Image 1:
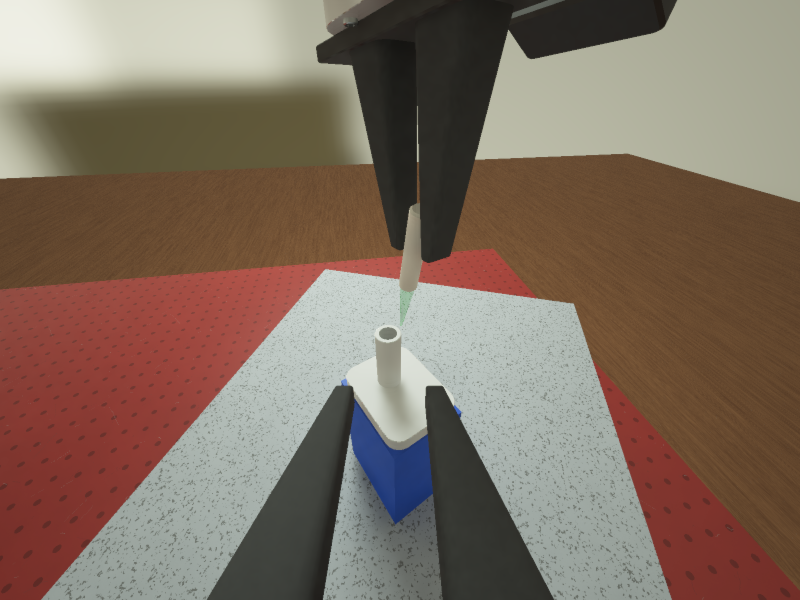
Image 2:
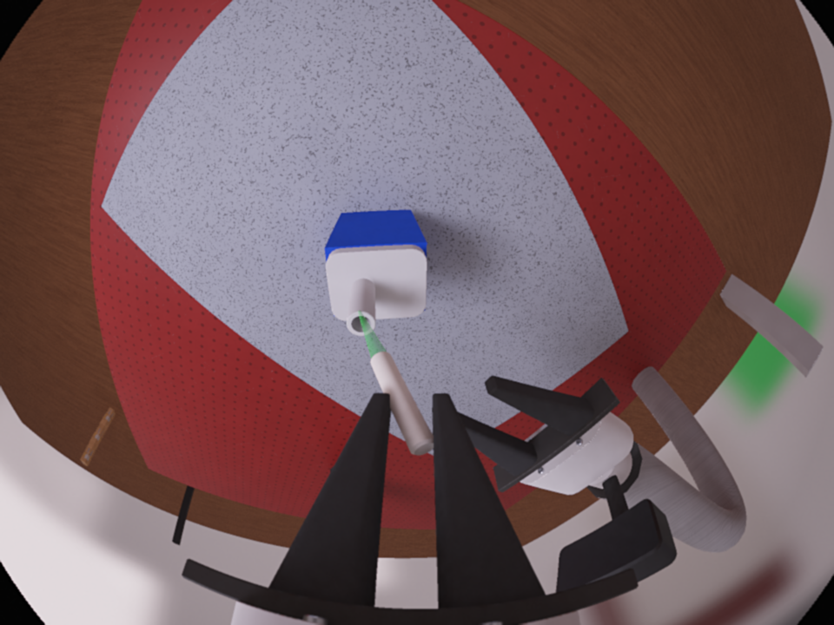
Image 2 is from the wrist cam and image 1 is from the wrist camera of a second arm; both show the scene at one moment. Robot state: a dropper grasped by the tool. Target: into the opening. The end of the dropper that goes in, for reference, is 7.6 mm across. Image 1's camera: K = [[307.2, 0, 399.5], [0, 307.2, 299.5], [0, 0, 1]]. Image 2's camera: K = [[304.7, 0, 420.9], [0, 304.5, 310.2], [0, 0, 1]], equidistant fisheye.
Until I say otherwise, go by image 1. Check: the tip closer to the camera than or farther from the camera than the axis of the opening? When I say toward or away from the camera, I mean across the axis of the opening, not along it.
Farther

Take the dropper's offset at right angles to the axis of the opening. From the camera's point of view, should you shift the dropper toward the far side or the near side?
The near side

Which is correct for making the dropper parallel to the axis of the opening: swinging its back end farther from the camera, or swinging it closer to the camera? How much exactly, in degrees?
Farther, 16°

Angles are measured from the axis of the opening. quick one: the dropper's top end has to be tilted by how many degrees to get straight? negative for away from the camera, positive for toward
-16°

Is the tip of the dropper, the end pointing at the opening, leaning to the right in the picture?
No

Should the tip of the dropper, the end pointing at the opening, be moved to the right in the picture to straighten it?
Yes

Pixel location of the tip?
(401, 324)

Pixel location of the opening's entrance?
(388, 333)

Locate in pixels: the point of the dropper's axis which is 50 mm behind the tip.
(411, 267)

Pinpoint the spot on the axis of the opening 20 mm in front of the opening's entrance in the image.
(387, 306)

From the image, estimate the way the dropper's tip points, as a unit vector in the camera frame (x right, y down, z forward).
[-0.09, 0.61, 0.79]

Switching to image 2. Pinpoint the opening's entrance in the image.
(361, 324)

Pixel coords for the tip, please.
(359, 311)

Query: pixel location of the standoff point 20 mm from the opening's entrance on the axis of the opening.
(360, 347)

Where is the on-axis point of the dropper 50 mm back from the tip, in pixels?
(391, 380)

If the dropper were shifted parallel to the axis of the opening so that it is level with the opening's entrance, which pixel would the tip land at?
(359, 309)

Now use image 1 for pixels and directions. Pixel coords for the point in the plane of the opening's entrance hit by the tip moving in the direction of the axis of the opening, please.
(400, 327)

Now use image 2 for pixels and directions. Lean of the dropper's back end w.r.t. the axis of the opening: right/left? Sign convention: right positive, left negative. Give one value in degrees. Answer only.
16
